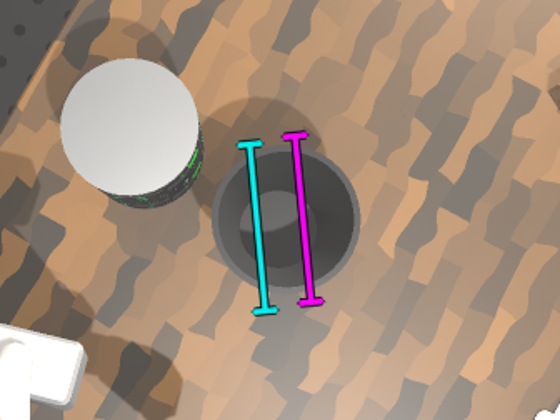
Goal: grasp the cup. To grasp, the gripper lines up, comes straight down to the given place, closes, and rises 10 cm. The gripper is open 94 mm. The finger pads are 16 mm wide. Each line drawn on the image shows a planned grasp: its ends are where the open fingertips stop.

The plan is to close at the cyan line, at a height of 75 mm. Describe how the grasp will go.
It's held firmly, and lifts cleanly.
